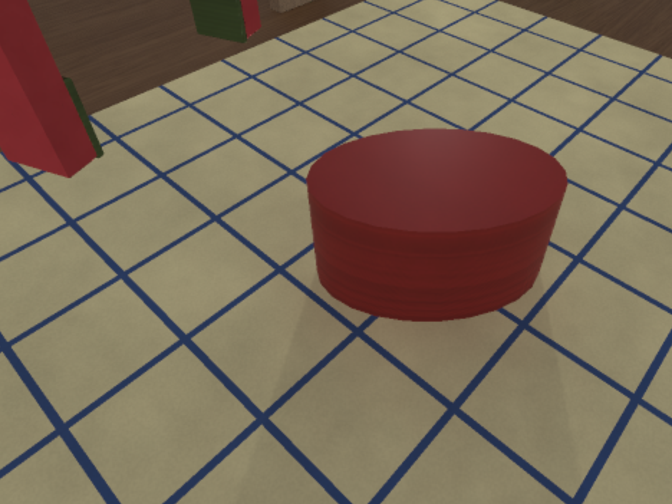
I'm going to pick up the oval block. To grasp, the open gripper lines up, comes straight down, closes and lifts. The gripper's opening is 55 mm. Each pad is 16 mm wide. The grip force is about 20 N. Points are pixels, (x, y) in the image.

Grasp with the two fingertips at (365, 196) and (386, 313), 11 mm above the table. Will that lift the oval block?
Yes.
